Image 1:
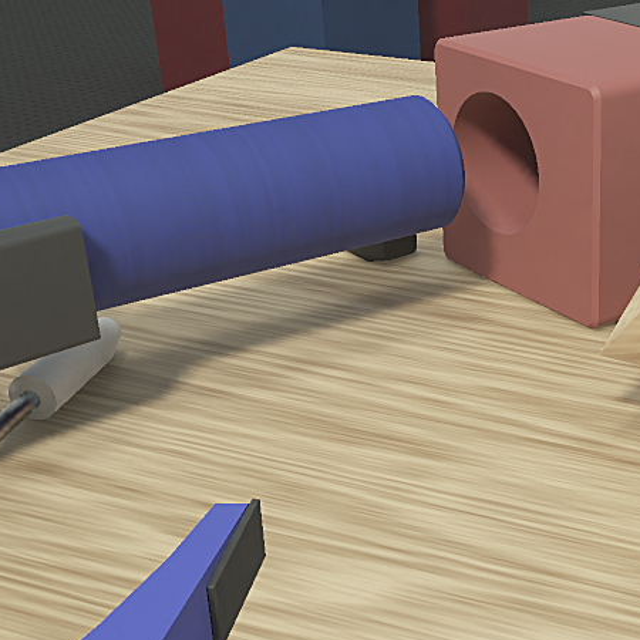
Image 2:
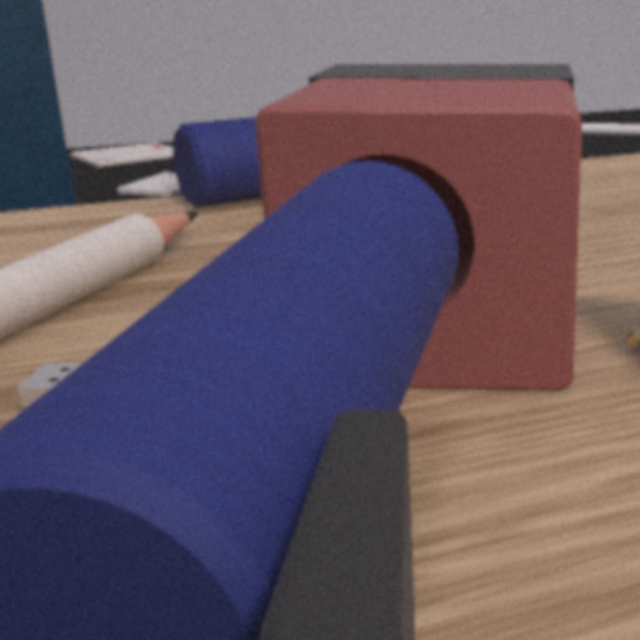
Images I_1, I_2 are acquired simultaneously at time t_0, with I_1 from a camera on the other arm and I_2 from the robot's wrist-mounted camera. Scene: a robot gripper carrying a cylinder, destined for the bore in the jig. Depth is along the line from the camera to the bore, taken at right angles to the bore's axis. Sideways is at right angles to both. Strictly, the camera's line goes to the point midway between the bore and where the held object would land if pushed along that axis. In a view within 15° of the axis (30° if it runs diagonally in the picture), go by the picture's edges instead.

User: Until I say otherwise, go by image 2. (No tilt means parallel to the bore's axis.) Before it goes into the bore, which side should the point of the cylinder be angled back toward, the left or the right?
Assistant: It should be angled back toward the left.

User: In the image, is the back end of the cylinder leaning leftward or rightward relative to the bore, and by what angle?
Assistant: Leftward, 2°

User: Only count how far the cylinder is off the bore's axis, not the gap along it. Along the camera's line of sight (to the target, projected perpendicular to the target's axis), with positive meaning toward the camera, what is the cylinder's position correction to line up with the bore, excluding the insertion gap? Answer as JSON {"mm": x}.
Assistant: {"mm": -3.9}

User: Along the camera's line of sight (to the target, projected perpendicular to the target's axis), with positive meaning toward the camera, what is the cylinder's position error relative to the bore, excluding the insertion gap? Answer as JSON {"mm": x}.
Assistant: {"mm": 3.9}
